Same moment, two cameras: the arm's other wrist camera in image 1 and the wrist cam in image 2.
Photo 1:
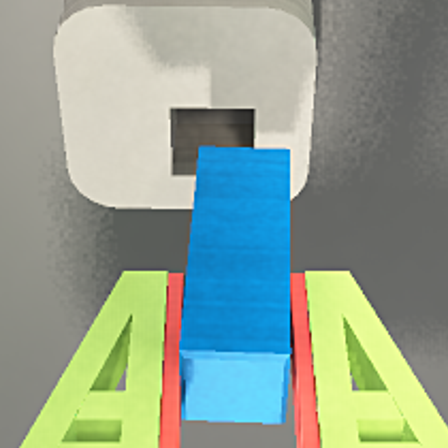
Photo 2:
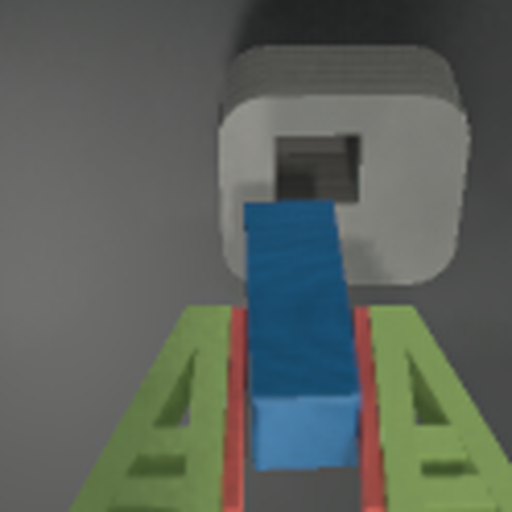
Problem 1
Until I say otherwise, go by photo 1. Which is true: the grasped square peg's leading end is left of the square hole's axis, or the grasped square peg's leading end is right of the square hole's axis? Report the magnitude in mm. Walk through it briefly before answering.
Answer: Tip at [243, 179], square hole at [213, 143]
Gap along the axis ≈ 9.3 mm
Pushed straight in, it lands at [244, 130]
Its miss has a component of 30.6 px right
Scale that way ≈ 8.44 px/mm
Offset = 30.6 / 8.44 = 3.6 mm
Answer: right, 3.6 mm
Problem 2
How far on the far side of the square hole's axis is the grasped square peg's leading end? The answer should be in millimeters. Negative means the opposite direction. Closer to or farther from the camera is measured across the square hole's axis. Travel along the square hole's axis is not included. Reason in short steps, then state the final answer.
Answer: Photo 1: tip at [243, 179], square hole at [213, 143]
Photo 2: tip at [288, 233], square hole at [317, 170]
Let g be the gap along the axis, d the offset away from photo 1's camera, and s the offset to the right in photo 1
s ≈ 3.6 mm
In photo 1 it looks 3.9 mm out along the axis: 0.6 g + 0.8 d - 0.02 s = 3.9
In photo 2 it looks 6.7 mm out along the axis: 0.58 g - 0.81 d - 0.08 s = 6.7
Solving: g = 9.3 mm, d = -2.0 mm
Answer: -2.0
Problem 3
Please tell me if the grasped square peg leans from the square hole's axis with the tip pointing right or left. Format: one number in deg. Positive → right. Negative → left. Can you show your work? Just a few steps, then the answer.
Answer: Tip at [243, 179]
30 mm back along its center line: [233, 391]
If it were straight, that would be at [243, 389]
The difference has a component of 9.5 px left
At about 11.1 px/mm, that's 9.5 / 11.1 = 0.9 mm
Its tail end leans asin(0.9 / 30) = 2° that way, so its tip points right
Answer: 2
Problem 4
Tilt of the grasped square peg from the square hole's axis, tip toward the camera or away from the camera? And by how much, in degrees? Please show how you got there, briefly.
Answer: Tip at [243, 179]
30 mm back along its center line: [233, 391]
If it were straight, that would be at [243, 389]
The difference has a component of 2.9 px away from the camera
At about 7.14 px/mm, that's 2.9 / 7.14 = 0.4 mm
Its tail end leans asin(0.4 / 30) = 1° that way, so its tip points toward the camera
Answer: toward, 1 degree
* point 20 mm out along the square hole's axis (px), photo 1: [208, 257]
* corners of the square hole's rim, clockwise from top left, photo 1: [169, 107], [256, 108], [254, 176], [172, 175]
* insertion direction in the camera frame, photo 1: [0.02, -0.68, 0.73]
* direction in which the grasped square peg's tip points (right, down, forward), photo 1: [0.05, -0.69, 0.72]
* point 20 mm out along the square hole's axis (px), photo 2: [326, 283]
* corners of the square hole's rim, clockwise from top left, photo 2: [274, 135], [361, 135], [358, 204], [274, 205]
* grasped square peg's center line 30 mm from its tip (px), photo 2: [306, 437]
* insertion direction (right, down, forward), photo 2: [-0.02, -0.67, 0.75]
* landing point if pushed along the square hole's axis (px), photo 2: [286, 184]
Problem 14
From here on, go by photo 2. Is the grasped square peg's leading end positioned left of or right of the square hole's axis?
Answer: left
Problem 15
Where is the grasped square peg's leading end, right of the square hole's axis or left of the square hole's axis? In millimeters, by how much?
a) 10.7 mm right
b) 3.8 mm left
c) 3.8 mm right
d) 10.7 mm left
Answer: b
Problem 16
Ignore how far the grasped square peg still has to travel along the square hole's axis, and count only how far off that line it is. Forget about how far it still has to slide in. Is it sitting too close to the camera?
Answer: No
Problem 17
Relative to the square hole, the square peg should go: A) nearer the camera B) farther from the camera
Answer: A
